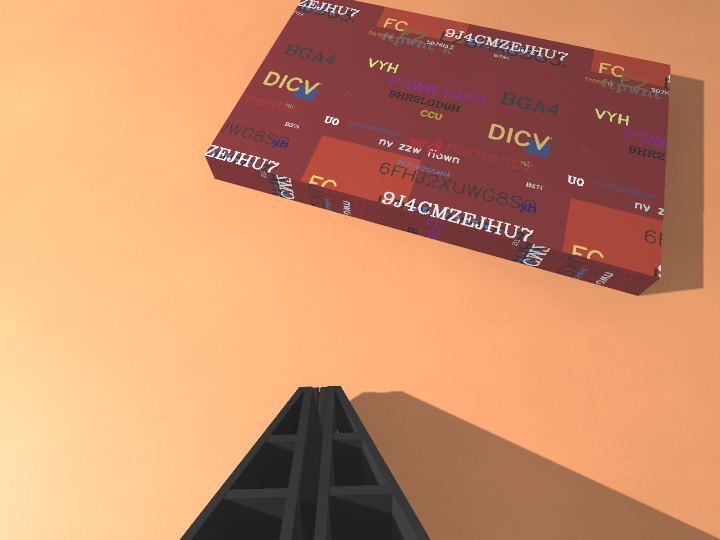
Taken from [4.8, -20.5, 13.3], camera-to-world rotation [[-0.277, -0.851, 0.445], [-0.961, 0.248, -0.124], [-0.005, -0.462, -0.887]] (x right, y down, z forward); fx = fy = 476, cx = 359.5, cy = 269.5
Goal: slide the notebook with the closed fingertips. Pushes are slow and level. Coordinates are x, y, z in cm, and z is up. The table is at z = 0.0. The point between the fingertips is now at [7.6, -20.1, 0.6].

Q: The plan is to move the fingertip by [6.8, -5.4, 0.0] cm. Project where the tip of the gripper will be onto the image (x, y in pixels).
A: [428, 164]

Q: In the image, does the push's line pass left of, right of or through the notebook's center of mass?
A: Through it

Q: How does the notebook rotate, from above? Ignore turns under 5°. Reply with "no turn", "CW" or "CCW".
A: no turn
